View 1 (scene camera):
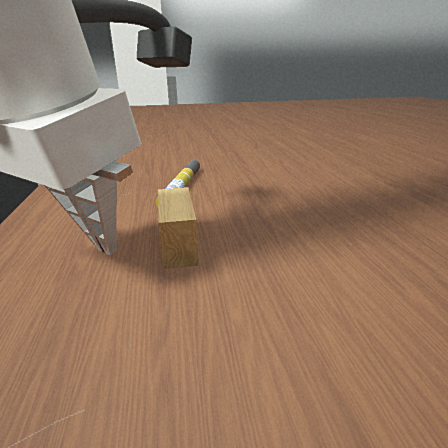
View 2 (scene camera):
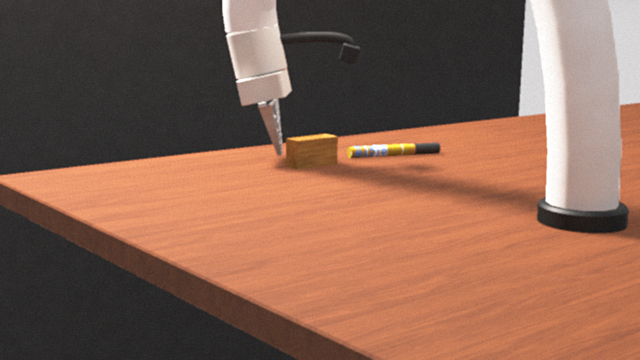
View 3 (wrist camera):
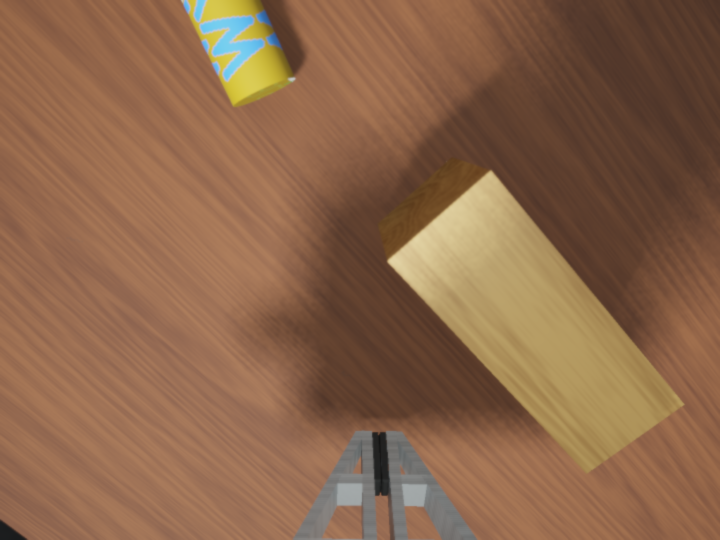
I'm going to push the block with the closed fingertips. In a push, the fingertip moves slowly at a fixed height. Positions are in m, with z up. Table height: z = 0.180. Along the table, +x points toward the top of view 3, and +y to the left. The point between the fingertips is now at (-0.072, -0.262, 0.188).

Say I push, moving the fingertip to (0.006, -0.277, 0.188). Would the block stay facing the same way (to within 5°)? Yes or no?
No
